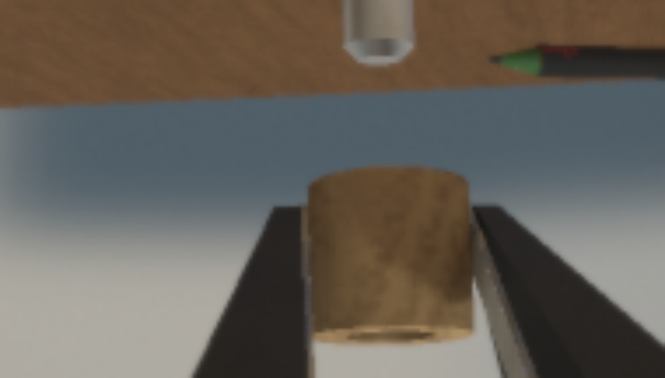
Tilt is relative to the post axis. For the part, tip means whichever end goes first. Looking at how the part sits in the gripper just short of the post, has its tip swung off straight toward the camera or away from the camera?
Its tip has swung 7° away from the camera.
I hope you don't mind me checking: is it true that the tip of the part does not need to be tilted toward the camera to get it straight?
No
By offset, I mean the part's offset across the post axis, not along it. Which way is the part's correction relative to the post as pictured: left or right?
Left
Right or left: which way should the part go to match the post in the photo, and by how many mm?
Left, 0.7 mm
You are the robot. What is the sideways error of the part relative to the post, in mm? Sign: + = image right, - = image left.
+0.7 mm
